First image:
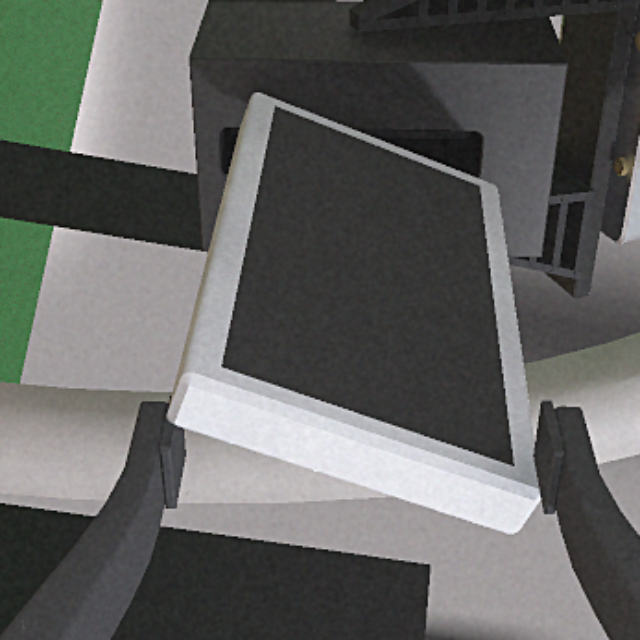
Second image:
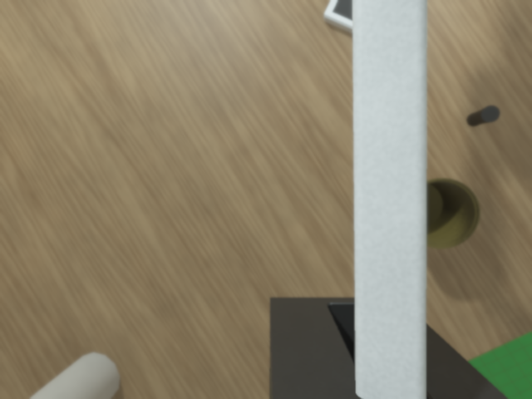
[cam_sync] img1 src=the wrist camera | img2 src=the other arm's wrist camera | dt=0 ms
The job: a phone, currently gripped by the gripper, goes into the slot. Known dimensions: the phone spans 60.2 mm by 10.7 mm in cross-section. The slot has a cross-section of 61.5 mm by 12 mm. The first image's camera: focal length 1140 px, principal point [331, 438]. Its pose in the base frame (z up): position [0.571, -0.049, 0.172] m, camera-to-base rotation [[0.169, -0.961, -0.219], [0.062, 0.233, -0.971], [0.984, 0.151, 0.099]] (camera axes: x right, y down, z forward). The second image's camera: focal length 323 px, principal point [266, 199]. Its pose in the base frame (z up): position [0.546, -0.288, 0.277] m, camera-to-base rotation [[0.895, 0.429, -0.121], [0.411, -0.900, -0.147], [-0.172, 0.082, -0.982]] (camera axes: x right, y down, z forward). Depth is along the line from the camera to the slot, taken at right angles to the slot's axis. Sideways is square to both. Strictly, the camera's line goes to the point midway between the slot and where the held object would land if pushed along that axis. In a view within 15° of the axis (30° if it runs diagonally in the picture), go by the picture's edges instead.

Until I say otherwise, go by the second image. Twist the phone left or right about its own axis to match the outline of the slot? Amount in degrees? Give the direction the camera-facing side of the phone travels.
21° right
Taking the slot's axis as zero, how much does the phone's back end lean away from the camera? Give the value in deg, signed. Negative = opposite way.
1
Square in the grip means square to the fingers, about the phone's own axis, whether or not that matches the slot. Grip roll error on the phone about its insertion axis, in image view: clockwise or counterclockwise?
clockwise
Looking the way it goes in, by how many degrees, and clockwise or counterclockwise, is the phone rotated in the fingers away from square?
It's rotated 21° clockwise away from square.
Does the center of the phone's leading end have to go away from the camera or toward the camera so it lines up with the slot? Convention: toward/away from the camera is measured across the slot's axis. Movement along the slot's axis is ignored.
away
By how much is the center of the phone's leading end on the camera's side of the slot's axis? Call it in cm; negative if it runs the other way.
0.35
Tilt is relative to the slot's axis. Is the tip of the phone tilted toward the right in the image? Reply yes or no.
yes
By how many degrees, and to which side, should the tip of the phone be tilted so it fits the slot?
2° to the left
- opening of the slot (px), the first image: [350, 154]
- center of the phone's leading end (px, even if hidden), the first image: [370, 157]
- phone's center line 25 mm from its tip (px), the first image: [368, 209]
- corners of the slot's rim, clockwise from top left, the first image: [218, 128], [483, 132], [478, 180], [221, 176]
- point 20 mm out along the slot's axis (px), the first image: [349, 192]
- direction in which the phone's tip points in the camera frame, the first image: [0.04, -0.63, 0.78]
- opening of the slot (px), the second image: [371, 349]
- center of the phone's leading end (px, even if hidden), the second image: [389, 330]
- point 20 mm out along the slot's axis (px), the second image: [373, 274]
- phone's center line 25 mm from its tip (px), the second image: [389, 229]
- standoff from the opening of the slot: 0.75 cm
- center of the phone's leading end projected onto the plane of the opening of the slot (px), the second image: [388, 359]
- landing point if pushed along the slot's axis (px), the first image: [370, 144]
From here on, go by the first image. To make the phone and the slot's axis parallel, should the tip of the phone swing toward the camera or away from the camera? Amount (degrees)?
1° away
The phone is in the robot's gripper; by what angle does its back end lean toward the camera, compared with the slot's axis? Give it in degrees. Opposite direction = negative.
-1
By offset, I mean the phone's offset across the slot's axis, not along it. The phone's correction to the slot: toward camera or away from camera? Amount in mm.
Away from camera, 2.6 mm.
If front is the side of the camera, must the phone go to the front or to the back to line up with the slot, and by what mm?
To the back, 2.6 mm.
